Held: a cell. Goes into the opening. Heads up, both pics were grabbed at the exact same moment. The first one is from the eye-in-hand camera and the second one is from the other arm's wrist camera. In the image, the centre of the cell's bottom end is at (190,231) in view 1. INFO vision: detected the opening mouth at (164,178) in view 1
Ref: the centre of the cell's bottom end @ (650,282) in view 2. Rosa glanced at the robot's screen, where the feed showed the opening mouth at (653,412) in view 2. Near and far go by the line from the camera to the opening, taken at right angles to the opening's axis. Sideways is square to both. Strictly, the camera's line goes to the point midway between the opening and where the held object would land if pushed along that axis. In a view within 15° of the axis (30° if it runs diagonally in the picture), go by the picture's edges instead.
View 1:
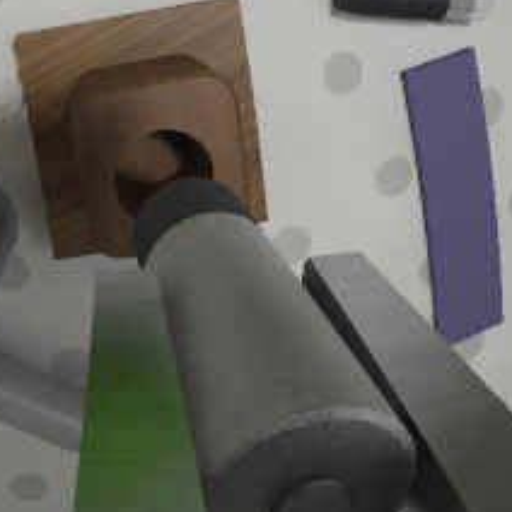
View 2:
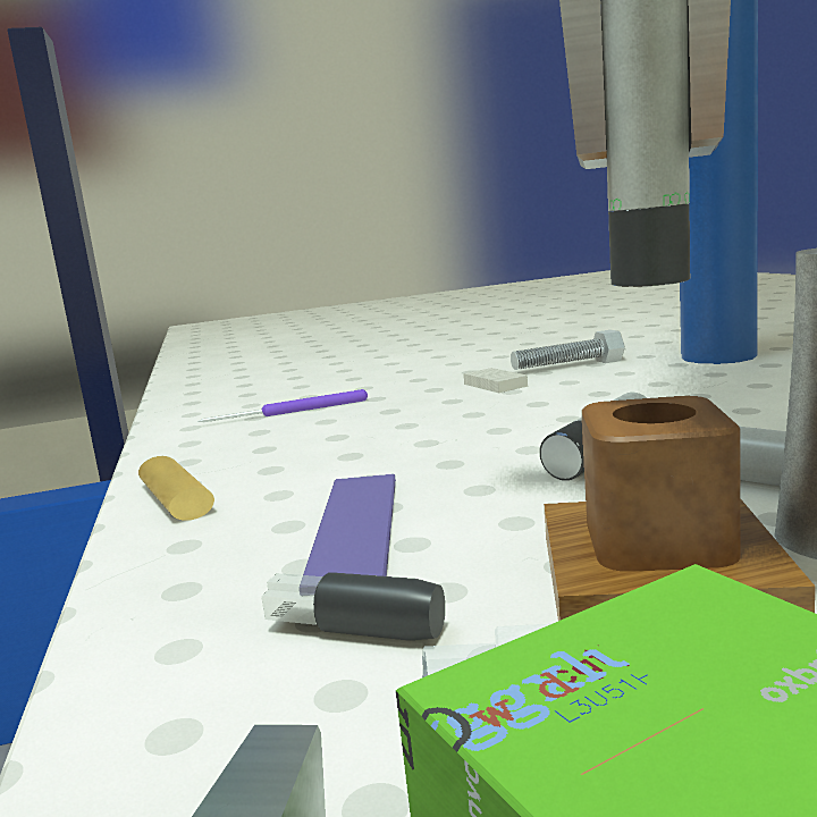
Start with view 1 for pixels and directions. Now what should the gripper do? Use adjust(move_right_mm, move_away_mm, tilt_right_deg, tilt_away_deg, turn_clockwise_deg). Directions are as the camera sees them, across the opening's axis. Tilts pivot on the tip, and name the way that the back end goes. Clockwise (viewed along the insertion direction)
adjust(-0.2, 0.4, 0, 0, 0)
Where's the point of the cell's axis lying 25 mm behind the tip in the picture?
(220,297)
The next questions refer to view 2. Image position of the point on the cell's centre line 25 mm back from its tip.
(647,175)
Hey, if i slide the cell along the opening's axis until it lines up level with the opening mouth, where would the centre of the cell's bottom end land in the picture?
(653,413)
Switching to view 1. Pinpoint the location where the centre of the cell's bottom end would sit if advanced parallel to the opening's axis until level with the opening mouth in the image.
(164,176)
